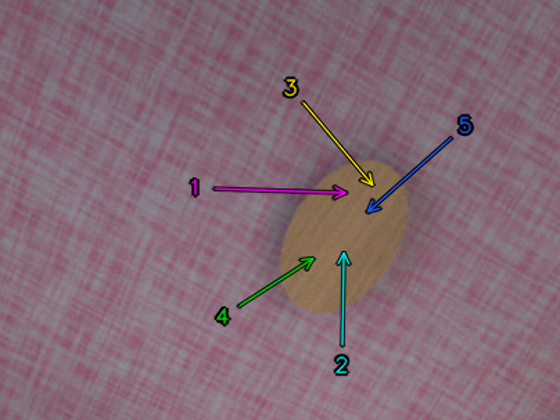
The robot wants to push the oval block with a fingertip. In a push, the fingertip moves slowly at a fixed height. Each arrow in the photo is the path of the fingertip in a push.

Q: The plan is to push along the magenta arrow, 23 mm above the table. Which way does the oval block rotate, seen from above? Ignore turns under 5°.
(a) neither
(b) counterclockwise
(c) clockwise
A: c

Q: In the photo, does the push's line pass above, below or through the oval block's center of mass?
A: Above it

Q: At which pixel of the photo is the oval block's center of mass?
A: (343, 237)

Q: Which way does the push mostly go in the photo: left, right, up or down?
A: right

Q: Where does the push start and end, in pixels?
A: From (214, 188) to (345, 192)
